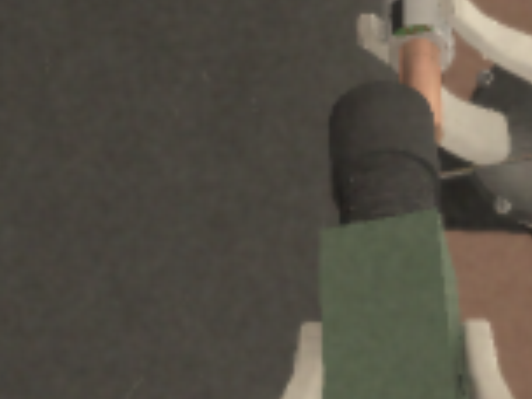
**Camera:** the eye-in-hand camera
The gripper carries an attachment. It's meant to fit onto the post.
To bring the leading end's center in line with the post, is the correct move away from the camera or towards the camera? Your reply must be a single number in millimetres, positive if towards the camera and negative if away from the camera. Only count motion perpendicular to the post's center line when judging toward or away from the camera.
-7

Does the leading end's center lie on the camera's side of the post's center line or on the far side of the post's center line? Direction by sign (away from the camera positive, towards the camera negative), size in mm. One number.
-7

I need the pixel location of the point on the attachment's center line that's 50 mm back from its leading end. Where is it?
(395, 341)

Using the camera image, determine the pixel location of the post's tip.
(421, 134)

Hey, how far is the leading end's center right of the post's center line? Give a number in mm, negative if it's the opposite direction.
-7

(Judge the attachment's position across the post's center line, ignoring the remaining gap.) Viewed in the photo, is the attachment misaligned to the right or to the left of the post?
Left

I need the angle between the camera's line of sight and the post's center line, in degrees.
43 degrees

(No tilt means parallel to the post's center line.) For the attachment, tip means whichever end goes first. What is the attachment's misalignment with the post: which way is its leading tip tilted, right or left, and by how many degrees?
Left, 2 degrees

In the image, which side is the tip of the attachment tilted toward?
Left

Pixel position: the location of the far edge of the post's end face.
(421, 150)

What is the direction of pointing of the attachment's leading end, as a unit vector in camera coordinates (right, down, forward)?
[-0.05, -0.79, 0.61]

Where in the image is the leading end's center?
(381, 120)

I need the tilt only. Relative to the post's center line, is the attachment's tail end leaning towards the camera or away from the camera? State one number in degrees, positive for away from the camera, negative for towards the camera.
0

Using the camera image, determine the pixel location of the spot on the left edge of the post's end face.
(399, 134)

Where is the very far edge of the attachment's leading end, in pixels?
(383, 158)

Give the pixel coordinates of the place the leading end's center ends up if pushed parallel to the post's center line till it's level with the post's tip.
(381, 108)

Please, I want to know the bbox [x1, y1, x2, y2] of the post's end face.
[400, 118, 443, 150]
